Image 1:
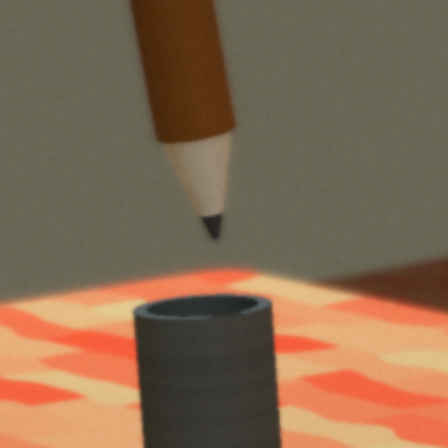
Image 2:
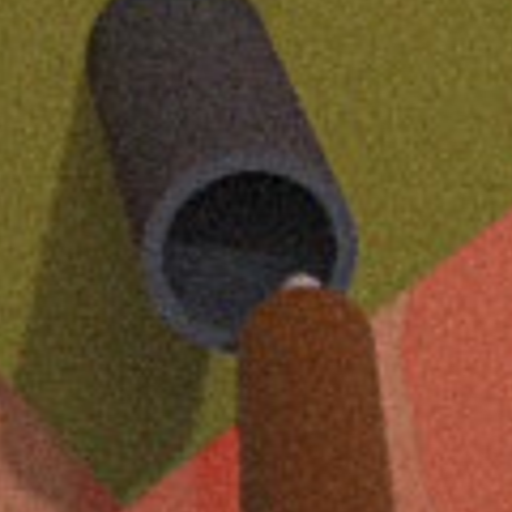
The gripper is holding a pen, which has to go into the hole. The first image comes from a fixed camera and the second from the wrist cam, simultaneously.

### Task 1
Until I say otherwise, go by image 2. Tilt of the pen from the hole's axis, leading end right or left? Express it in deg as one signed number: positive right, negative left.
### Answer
+7
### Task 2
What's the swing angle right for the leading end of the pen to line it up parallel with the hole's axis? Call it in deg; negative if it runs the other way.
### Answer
-7
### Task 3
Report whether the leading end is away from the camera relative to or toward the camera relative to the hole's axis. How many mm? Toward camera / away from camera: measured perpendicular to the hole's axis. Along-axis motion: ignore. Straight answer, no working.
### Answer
0.1 mm toward
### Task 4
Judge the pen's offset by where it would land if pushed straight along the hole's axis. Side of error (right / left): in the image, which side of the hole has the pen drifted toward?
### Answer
Right
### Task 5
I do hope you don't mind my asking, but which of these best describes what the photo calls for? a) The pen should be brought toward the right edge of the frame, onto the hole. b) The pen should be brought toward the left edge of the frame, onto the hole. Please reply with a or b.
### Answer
b
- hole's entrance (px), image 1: [202, 306]
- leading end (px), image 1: [216, 239]
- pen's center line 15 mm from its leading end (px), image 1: [194, 122]
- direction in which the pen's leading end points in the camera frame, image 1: [0.16, 0.93, 0.34]
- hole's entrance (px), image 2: [249, 253]
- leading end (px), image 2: [300, 276]
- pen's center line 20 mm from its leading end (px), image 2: [308, 385]
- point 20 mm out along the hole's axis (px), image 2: [287, 353]
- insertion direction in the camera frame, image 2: [-0.15, -0.37, 0.92]
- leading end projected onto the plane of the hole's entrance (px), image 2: [285, 238]
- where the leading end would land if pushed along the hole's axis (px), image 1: [220, 302]
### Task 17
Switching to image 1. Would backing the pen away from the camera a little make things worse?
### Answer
Yes
